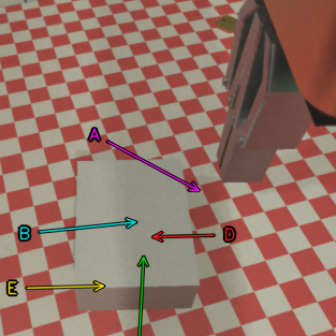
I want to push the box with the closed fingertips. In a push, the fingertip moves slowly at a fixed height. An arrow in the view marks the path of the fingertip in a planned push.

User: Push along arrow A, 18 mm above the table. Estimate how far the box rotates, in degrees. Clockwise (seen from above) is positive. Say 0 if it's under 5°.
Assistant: 29
